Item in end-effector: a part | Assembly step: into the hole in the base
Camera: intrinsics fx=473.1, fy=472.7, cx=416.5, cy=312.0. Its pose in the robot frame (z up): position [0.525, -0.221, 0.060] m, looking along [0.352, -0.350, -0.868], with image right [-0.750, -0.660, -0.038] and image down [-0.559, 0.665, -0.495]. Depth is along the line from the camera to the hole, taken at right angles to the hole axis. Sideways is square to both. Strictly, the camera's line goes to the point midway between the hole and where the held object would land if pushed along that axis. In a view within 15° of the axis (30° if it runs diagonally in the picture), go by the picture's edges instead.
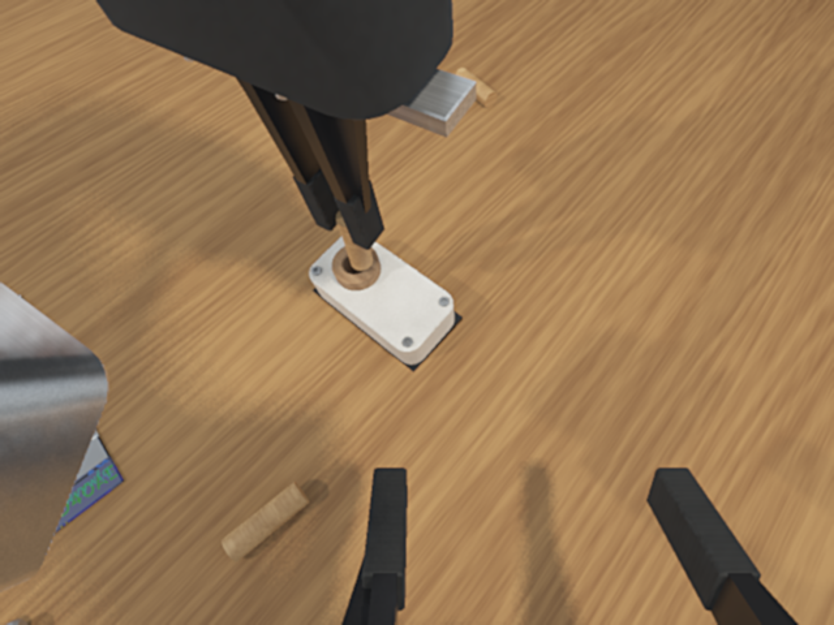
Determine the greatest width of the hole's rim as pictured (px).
25 px
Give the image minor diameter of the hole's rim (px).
21 px
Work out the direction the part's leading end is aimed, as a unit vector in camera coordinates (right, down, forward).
[0.05, 0.43, 0.90]
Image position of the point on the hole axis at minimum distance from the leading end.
[353, 258]
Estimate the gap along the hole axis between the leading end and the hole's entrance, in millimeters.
4.3 mm
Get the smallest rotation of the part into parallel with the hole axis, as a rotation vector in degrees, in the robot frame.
[-2, 2, 0]
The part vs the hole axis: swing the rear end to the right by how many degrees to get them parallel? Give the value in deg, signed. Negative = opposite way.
-3
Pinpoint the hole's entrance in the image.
[355, 262]
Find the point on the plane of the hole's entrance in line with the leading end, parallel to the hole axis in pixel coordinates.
[363, 265]
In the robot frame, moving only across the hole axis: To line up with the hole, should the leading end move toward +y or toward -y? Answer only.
+y
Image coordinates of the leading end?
[361, 260]
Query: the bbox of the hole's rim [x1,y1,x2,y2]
[342, 252, 367, 273]
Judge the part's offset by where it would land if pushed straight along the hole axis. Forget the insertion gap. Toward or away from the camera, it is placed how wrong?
Too much toward the camera
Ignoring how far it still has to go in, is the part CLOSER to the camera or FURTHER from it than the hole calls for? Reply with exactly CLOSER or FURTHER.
CLOSER
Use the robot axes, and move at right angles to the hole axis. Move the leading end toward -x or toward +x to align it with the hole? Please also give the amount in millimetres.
+x, 4.6 mm
